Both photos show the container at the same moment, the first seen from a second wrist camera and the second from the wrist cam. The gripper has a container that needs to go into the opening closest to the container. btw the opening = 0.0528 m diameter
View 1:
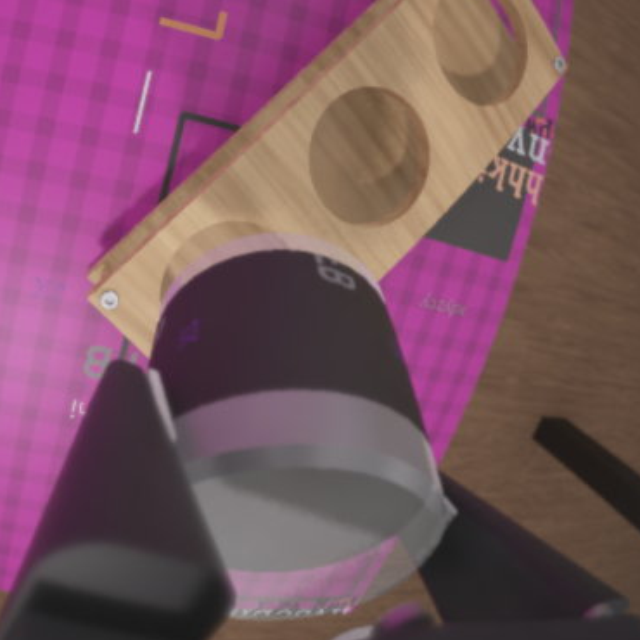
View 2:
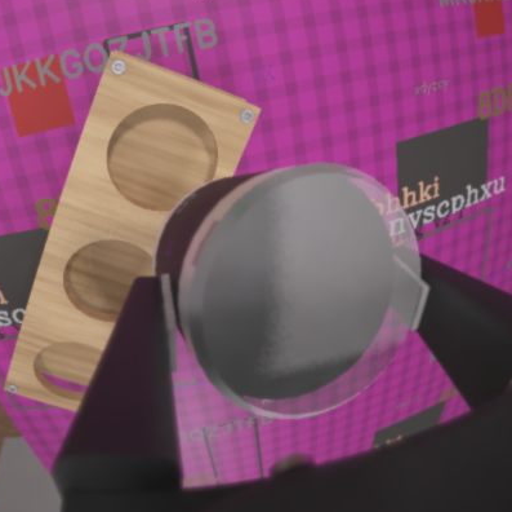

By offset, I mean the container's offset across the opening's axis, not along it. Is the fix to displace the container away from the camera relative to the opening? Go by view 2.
No

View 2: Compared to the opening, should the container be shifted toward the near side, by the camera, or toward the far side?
Toward the near side, 15.2 mm.

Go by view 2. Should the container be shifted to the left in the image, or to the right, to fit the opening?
It should be shifted to the left.

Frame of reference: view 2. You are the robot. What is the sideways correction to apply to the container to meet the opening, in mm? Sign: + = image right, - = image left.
-13.3 mm

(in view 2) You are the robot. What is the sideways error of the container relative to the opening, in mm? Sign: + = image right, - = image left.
+13.3 mm

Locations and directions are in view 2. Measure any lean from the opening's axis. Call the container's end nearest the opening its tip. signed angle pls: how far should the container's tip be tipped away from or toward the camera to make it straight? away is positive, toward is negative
-18°

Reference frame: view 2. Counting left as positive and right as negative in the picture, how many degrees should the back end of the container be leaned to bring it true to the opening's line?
11°
